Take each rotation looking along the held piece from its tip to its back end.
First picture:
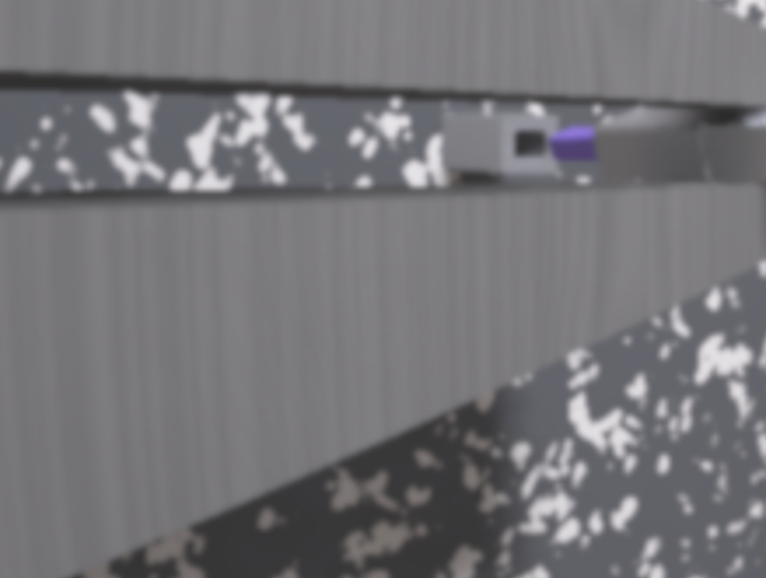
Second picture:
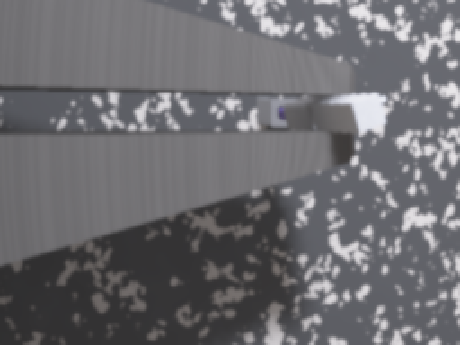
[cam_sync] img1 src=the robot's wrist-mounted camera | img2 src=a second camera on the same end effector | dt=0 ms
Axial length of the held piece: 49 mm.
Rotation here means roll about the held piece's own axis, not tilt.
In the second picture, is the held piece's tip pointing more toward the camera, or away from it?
Away
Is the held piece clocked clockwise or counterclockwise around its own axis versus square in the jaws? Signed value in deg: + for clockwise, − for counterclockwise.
17.4
